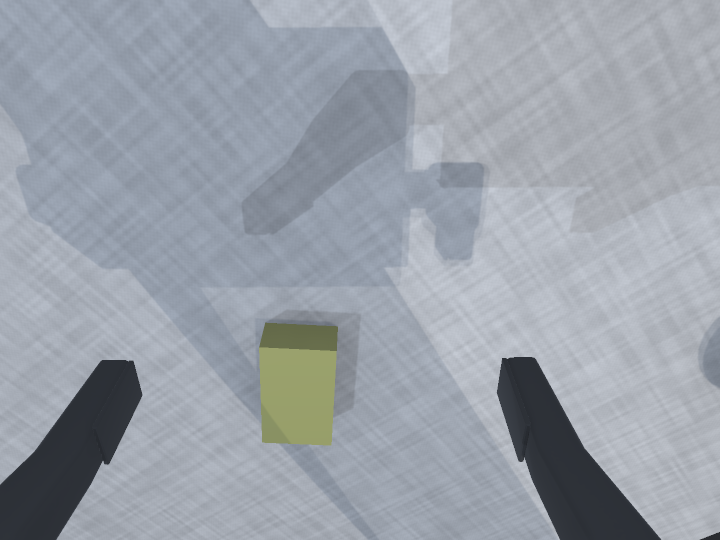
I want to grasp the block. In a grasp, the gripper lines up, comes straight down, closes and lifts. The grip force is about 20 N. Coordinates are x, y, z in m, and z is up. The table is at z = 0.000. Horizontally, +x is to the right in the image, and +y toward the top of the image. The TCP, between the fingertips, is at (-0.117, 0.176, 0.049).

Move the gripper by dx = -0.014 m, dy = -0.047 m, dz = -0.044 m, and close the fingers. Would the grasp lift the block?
Yes

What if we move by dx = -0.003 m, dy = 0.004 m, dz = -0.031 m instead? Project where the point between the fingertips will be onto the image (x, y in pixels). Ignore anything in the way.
(314, 294)

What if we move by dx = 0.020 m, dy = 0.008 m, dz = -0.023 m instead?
(394, 297)

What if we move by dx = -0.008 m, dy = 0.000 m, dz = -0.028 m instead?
(295, 312)

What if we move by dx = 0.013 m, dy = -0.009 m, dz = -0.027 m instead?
(369, 340)

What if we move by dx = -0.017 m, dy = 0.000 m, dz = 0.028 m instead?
(223, 471)

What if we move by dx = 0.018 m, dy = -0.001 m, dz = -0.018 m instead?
(389, 334)

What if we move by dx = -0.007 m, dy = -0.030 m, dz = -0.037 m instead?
(307, 372)

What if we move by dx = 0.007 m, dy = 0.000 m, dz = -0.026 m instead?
(349, 315)
